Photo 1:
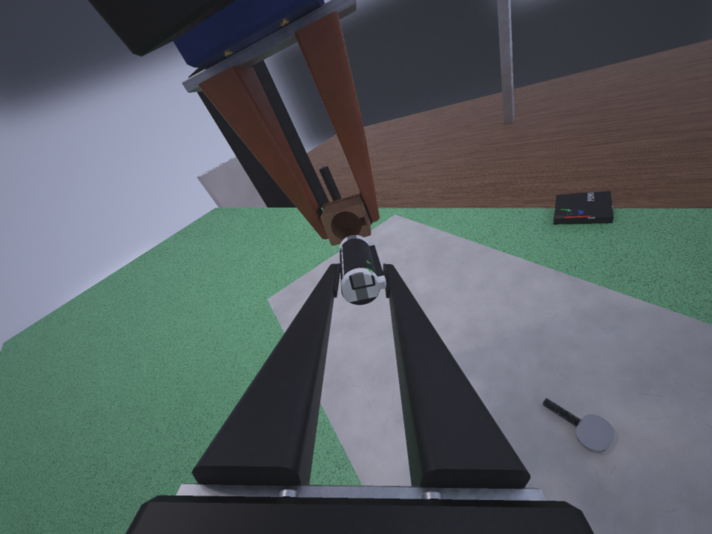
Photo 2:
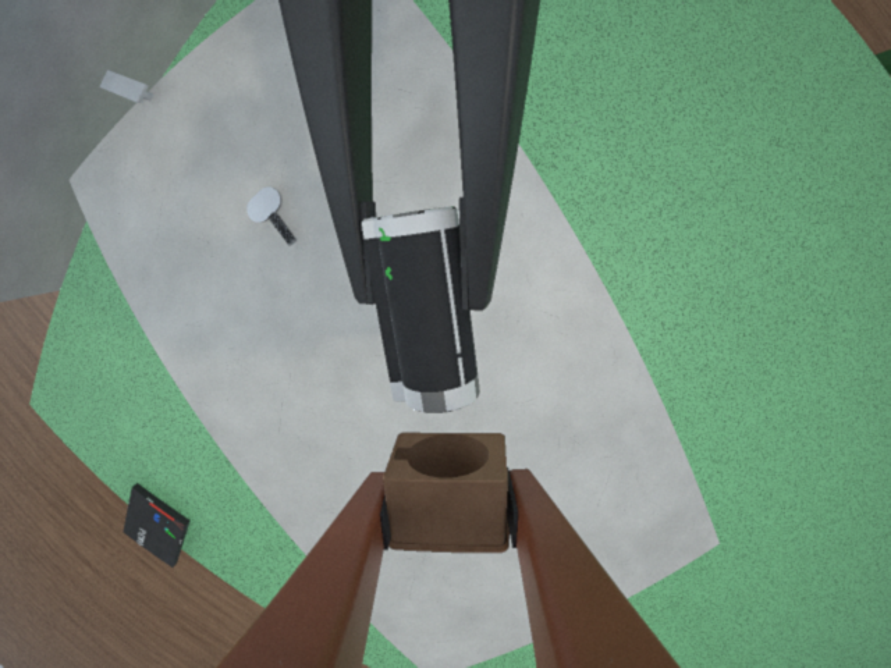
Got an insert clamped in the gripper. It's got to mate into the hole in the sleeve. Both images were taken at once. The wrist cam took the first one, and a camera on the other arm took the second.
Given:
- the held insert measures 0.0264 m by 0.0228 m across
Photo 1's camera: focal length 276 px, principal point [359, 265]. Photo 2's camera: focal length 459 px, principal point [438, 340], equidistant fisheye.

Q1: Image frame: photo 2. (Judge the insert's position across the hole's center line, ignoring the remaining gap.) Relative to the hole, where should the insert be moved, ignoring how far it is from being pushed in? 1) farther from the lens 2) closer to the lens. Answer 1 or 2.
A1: 2

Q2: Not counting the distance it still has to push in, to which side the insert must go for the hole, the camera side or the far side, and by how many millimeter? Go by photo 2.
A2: To the camera side, 15.0 mm.

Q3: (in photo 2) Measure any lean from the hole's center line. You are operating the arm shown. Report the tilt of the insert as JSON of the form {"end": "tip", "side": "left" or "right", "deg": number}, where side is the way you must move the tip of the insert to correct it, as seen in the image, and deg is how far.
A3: {"end": "tip", "side": "left", "deg": 5}

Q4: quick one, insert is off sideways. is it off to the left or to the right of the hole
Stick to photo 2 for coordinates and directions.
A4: to the left

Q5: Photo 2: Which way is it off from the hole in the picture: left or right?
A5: Left

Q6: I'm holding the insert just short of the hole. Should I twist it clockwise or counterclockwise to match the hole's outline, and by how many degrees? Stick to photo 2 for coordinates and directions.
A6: Counterclockwise, 6 degrees.

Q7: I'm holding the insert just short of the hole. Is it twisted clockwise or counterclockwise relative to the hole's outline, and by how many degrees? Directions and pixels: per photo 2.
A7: Clockwise, 6 degrees.

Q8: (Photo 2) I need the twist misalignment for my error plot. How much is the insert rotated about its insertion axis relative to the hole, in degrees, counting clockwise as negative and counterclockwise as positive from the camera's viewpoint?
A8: -6°
